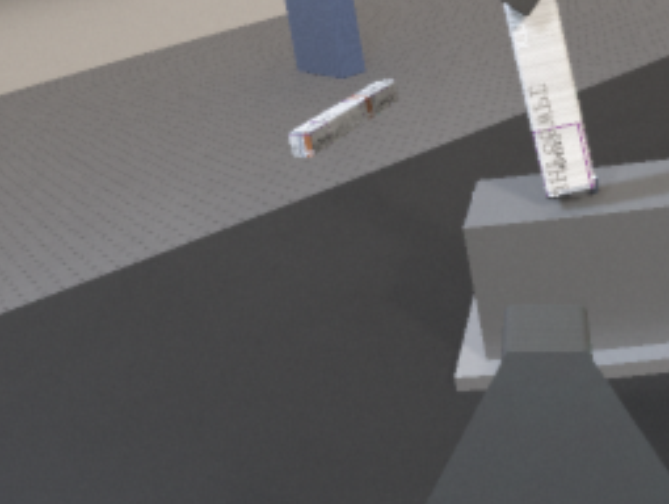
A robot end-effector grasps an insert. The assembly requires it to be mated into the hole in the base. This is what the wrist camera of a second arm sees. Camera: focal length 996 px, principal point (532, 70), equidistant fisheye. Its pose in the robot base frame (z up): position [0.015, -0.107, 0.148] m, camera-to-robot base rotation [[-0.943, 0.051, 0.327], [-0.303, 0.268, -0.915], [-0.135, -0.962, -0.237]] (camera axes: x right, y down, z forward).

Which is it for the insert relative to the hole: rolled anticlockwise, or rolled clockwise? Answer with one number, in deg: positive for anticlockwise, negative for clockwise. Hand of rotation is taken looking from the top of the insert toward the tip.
2
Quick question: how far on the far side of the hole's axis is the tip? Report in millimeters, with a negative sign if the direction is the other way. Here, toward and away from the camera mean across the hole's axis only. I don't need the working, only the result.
-9.9
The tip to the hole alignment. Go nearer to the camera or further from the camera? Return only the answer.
Further
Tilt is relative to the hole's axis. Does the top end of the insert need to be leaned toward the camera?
Yes
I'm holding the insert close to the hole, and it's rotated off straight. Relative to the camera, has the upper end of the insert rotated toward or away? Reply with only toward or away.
away
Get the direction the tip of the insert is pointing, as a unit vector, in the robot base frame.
[-0.12, 0.08, -0.99]
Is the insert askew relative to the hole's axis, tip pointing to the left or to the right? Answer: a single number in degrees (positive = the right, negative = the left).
5
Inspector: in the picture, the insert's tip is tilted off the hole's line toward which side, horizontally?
Right
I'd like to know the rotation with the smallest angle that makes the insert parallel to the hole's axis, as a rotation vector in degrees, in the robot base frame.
[-5, -7, 0]
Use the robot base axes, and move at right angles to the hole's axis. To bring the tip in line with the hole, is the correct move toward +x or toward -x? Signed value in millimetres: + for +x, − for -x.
2.6
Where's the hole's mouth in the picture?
(573, 187)
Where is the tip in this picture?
(571, 186)
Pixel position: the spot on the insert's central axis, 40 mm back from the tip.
(539, 45)
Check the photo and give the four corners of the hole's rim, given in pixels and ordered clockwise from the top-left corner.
(549, 181), (598, 175), (598, 193), (547, 199)
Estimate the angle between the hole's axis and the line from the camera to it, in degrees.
69 degrees
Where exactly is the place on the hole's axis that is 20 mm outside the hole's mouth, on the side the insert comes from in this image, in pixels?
(564, 121)
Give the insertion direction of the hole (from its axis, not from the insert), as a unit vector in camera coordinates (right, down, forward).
[0.13, 0.96, 0.24]
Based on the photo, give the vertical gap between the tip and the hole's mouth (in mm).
4.2 mm
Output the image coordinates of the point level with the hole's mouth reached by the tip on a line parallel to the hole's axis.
(573, 200)
